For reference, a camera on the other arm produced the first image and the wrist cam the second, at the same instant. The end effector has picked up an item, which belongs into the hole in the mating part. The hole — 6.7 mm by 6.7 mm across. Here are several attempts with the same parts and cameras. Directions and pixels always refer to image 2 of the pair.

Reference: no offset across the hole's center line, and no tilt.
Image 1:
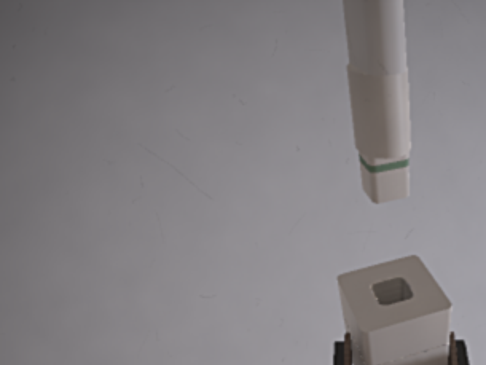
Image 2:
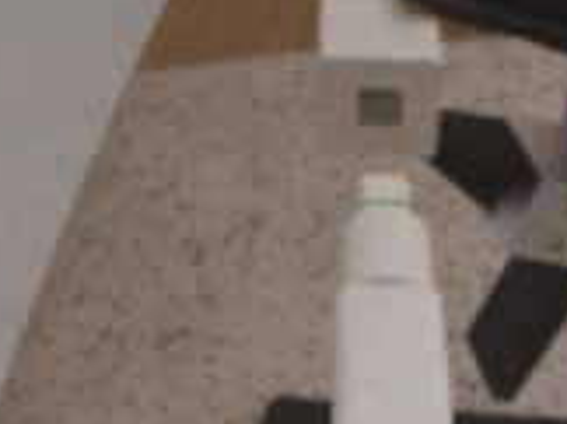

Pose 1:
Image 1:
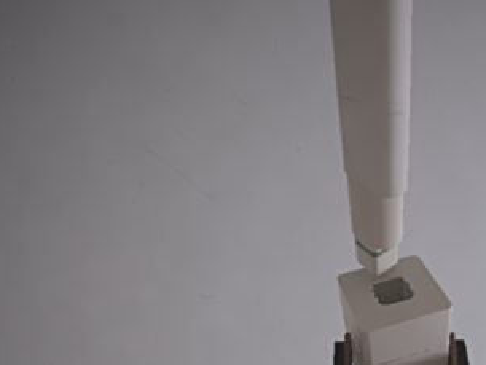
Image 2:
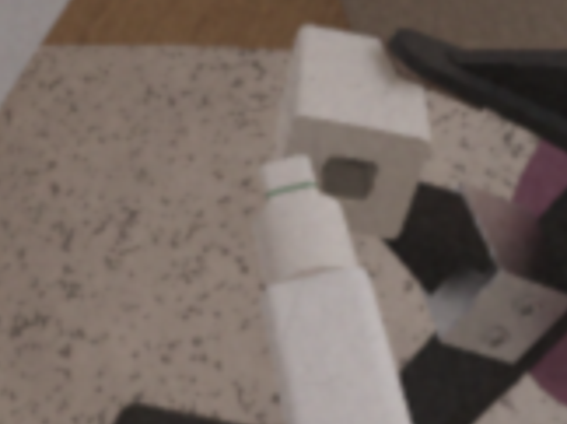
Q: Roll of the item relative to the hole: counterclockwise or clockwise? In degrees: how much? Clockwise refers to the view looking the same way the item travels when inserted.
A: 22° counterclockwise
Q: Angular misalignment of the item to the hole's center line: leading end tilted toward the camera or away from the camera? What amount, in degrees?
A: 3° toward
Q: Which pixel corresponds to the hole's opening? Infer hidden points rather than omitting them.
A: [348, 179]
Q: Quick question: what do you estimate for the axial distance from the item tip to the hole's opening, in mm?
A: 1.5
